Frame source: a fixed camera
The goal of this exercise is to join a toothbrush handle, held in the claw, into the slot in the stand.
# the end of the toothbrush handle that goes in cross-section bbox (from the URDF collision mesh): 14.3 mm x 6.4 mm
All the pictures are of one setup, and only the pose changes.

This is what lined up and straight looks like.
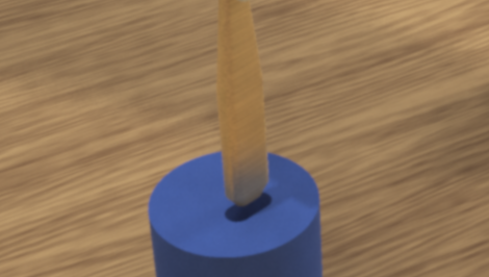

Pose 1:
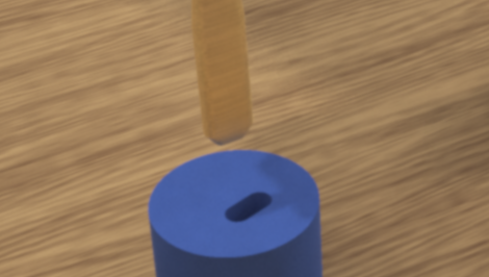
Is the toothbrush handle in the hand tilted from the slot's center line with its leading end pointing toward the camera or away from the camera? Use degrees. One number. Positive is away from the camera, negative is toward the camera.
1
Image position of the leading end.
(229, 138)
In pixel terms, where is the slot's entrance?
(248, 206)
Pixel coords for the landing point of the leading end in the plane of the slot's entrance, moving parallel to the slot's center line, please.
(235, 215)
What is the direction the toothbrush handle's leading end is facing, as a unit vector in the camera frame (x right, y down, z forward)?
[0.01, 0.83, 0.56]

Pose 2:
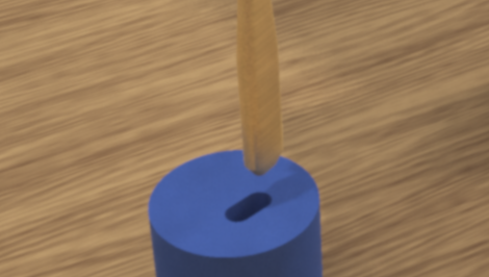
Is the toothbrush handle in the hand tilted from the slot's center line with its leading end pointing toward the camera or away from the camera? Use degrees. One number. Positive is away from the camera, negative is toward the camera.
0
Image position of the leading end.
(264, 167)
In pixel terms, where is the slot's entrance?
(248, 206)
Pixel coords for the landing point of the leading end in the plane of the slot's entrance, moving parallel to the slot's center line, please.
(266, 197)
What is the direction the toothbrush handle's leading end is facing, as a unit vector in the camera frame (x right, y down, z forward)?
[0.00, 0.84, 0.54]

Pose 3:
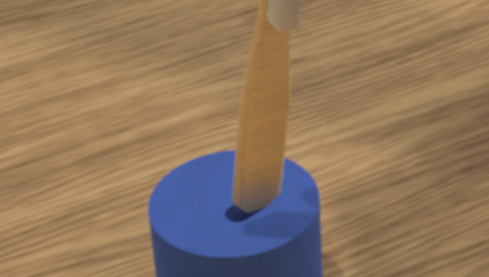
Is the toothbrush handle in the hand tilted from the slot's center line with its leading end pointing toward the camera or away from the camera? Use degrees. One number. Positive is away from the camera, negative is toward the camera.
8
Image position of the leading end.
(255, 204)
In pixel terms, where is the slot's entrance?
(248, 206)
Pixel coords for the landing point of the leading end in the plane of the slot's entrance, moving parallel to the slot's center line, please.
(257, 225)
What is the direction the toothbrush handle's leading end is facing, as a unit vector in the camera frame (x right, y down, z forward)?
[-0.13, 0.77, 0.63]
